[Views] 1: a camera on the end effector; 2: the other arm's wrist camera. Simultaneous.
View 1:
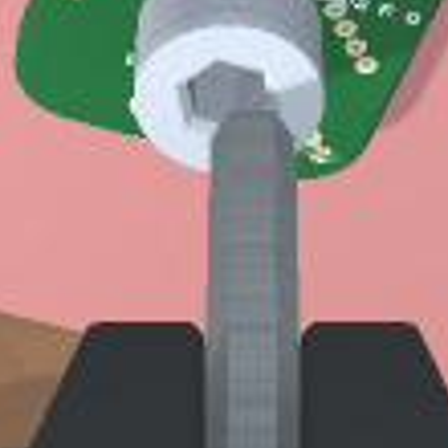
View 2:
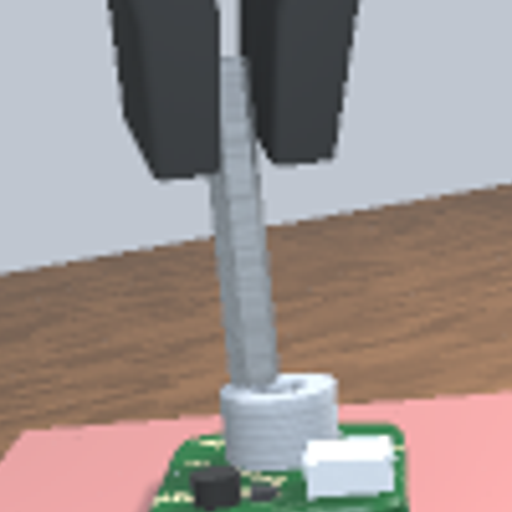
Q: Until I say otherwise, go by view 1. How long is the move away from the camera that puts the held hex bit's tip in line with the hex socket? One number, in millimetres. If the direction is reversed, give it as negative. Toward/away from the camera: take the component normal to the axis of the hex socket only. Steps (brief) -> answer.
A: View 1: tip at (252, 135), hex socket at (228, 101)
View 2: tip at (255, 382), hex socket at (276, 386)
Let g be the gap along the axis, d the offset away from view 1's camera, and s the offset to the right in view 1
s ≈ 2.0 mm
In view 1 it looks 2.8 mm out along the axis: 0.63 g + 0.77 d - 0.01 s = 2.8
In view 2 it looks 0.8 mm out along the axis: 0.97 g + 0.22 d - 0.06 s = 0.8
Solving: g = 0.1 mm, d = 3.5 mm
Answer: -3.5
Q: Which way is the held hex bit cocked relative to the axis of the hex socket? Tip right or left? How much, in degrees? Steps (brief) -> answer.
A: Tip at (252, 135)
30 mm back along its center line: (252, 404)
If it were straight, that would be at (252, 404)
The difference has a component of 0.2 px left
At about 13.89 px/mm, that's 0.2 / 13.89 = 0.0 mm
Its tail end leans asin(0.0 / 30) = 0° that way
Answer: 0°
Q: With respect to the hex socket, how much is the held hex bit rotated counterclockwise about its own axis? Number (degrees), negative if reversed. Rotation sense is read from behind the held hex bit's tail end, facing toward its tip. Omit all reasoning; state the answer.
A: +20
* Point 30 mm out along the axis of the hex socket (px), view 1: (225, 369)
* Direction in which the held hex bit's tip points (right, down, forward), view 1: [0.00, -0.65, 0.76]
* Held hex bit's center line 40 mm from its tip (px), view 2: (224, 80)
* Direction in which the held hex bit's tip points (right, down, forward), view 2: [0.08, 0.96, 0.27]
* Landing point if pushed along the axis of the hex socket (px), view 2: (255, 383)
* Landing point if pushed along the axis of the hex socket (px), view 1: (252, 134)
